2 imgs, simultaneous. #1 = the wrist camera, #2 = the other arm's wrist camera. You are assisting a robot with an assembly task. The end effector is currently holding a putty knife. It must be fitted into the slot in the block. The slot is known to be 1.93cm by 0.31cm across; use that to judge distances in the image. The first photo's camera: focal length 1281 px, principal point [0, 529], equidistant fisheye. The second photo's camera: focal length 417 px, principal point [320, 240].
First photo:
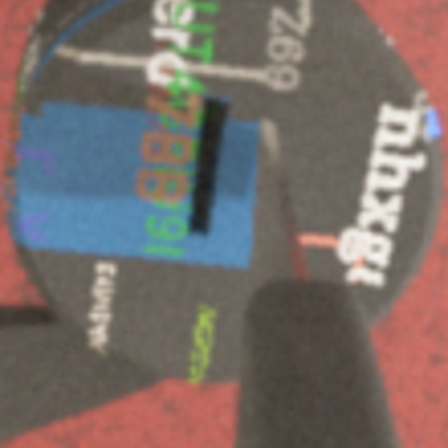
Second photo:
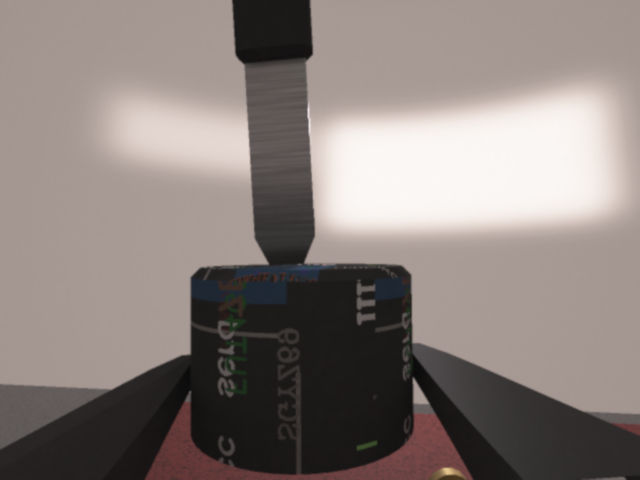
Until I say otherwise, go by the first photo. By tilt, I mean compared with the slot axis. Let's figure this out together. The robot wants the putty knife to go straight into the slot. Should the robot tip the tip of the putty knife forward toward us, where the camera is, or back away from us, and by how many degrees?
Forward toward us, 3 degrees.

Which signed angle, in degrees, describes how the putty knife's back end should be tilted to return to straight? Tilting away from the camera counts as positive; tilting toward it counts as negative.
+3°

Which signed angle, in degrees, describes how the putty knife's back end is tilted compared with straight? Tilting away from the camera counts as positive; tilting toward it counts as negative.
-3°

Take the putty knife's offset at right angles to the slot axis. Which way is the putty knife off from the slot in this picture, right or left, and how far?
Right, 6.5 mm

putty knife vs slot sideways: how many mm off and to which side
6.5 mm, right

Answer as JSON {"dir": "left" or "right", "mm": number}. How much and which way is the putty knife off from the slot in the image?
{"dir": "right", "mm": 6.5}

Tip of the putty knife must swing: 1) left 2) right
1

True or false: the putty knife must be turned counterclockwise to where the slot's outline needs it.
False

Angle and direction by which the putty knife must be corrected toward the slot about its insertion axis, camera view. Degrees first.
4° clockwise
